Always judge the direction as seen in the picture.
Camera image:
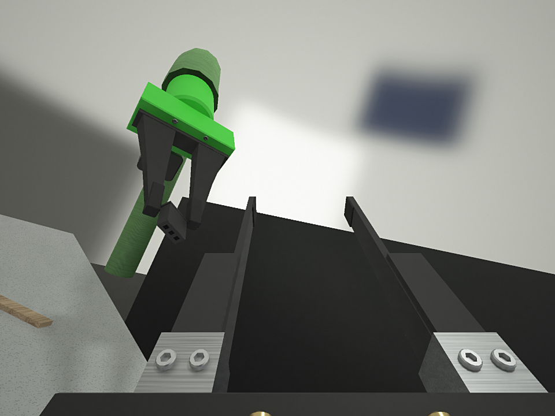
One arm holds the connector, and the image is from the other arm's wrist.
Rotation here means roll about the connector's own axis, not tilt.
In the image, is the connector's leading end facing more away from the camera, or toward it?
toward
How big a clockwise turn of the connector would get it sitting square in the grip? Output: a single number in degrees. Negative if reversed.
-31
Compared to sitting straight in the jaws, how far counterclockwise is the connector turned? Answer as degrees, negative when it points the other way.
-31
